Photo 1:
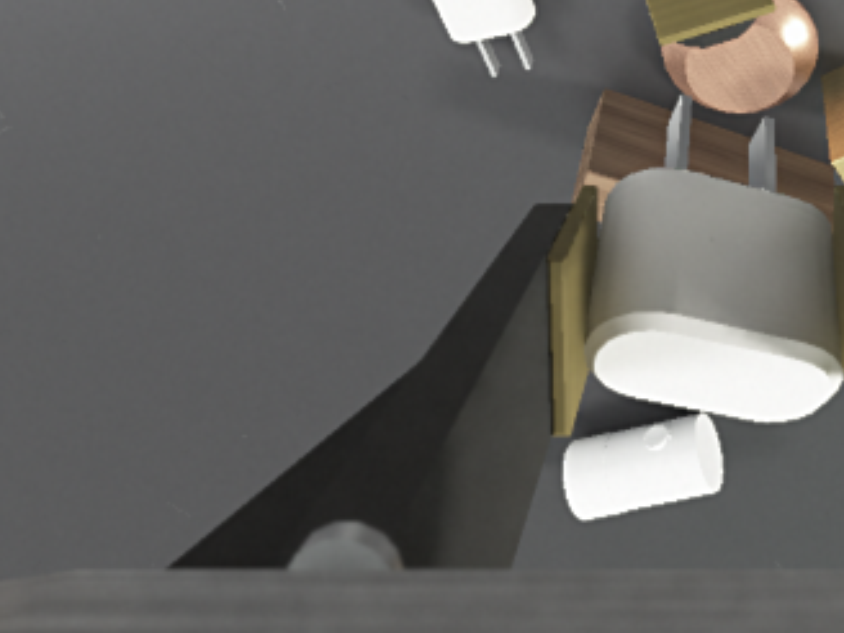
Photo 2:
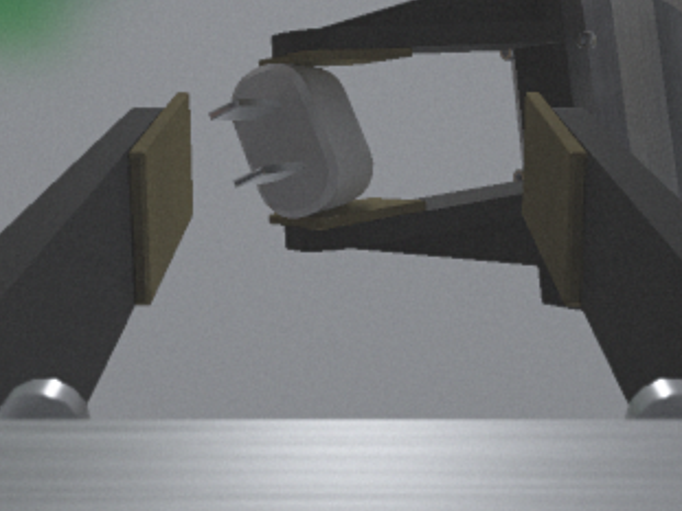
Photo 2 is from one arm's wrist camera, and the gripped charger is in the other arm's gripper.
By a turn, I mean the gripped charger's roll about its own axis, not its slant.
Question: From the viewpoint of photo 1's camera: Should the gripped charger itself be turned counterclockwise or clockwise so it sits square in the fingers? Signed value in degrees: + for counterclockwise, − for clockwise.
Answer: 20
